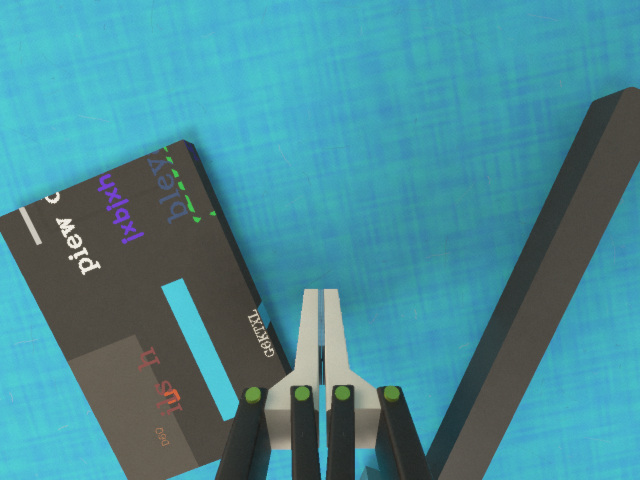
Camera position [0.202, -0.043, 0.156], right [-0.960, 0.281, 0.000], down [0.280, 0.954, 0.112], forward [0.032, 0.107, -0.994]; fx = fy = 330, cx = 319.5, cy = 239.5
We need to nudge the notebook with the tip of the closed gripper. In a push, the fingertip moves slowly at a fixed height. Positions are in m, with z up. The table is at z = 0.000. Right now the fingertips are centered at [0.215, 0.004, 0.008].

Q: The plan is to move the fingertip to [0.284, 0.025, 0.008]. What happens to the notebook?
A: It slides, and turns clockwise by about 30° (seen from above).

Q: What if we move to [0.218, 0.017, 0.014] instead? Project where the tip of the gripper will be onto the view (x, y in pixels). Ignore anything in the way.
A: [324, 341]

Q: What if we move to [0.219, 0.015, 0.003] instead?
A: [320, 328]
